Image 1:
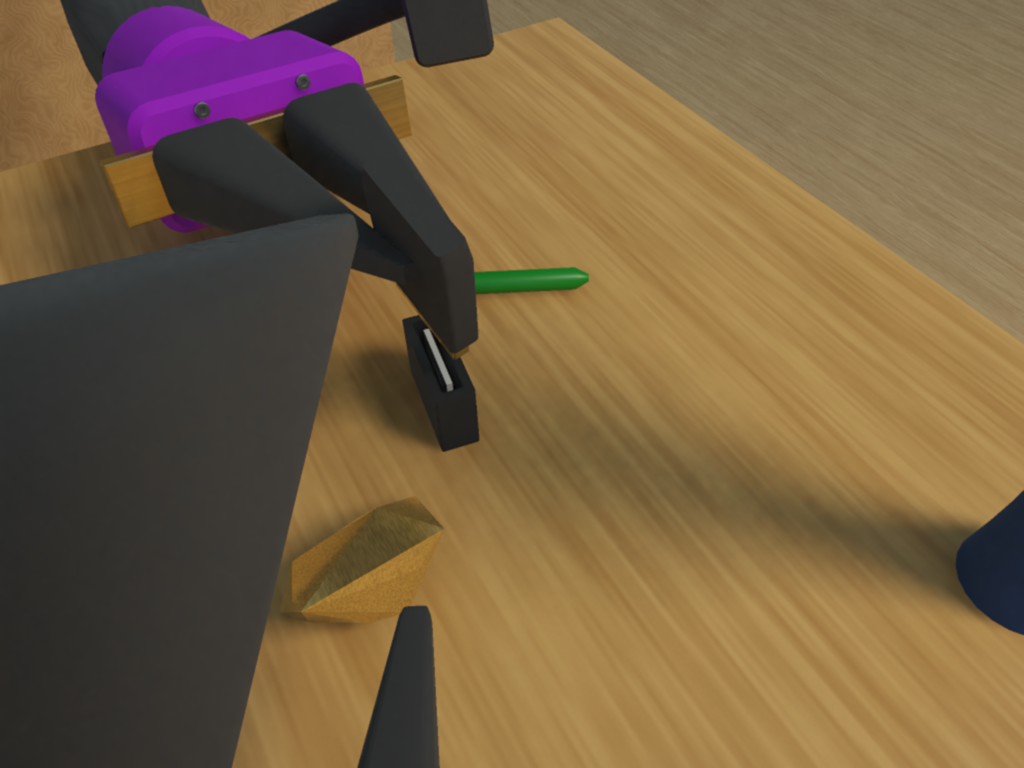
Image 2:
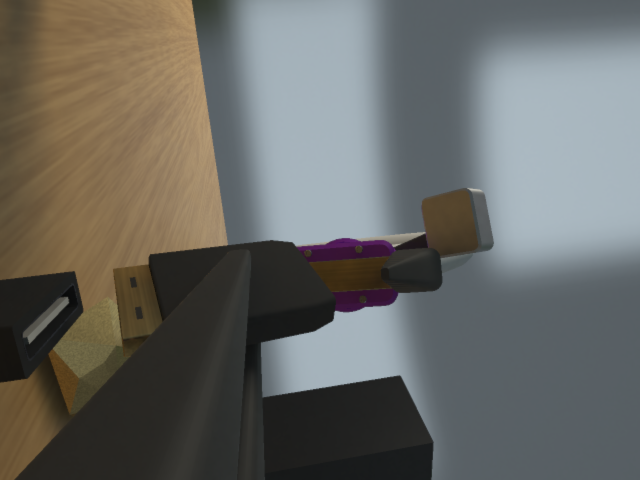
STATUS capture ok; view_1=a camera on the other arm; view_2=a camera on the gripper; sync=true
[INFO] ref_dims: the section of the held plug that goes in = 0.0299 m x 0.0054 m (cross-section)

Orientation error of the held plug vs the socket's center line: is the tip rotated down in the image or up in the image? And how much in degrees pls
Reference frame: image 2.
down, 2 degrees
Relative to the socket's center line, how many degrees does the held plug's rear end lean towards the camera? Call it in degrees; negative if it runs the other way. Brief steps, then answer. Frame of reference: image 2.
If it were straight, the held plug would be seen about 74° from end-on
It's seen about 90° from end-on
Its rear end leans 90 - 74 = 16° away from the camera, so its tip points towards the camera
Answer: -16
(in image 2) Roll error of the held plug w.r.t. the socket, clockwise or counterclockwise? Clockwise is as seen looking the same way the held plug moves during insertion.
counterclockwise
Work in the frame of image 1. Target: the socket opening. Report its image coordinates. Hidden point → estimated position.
x=437, y=353
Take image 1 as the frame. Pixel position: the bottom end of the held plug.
x=432, y=317
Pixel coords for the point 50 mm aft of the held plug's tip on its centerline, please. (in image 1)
x=413, y=204
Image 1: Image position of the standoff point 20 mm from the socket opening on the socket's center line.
x=430, y=303
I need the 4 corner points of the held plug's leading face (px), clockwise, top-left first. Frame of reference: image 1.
x=395, y=285, x=411, y=276, x=470, y=350, x=454, y=361
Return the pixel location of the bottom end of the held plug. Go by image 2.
x=117, y=309
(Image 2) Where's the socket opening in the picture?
x=53, y=317
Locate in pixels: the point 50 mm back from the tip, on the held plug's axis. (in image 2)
x=308, y=279
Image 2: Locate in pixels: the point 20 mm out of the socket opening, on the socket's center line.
x=141, y=306
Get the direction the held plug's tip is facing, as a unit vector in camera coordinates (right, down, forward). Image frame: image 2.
[-0.91, 0.11, -0.41]
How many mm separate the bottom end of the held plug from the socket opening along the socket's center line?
14.5 mm
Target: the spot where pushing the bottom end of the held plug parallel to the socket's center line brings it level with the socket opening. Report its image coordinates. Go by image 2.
x=53, y=317
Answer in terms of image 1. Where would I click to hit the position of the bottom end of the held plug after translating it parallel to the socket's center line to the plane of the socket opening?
x=437, y=353
